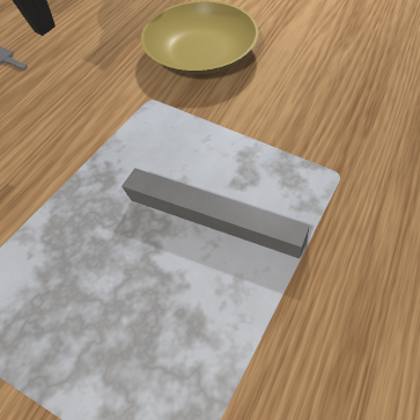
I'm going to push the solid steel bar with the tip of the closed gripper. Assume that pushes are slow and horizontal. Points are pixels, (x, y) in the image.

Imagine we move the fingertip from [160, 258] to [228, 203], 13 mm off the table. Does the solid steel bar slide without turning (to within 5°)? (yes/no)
yes
